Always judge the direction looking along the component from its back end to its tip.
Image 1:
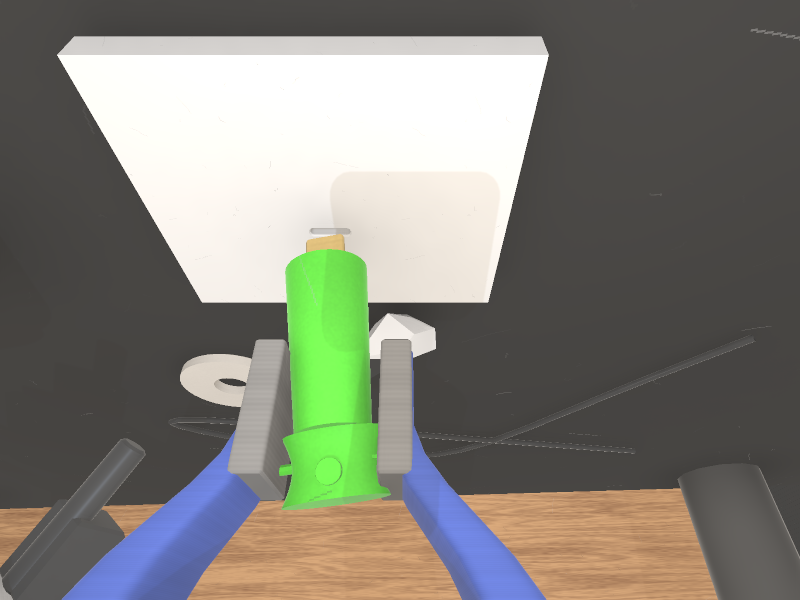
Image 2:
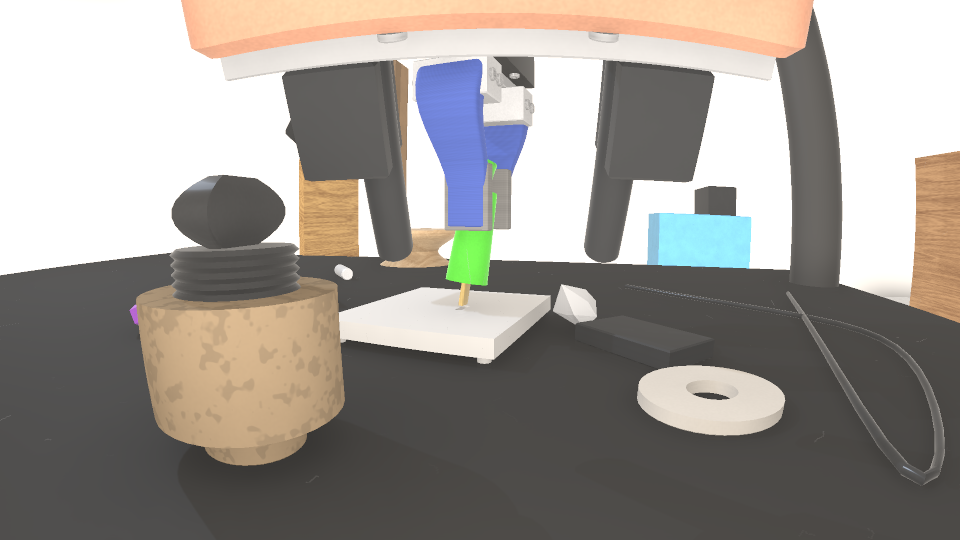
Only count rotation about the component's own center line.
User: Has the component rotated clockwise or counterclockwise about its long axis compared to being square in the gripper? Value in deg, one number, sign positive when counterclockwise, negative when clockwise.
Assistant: 7
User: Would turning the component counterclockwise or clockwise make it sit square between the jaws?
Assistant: Clockwise
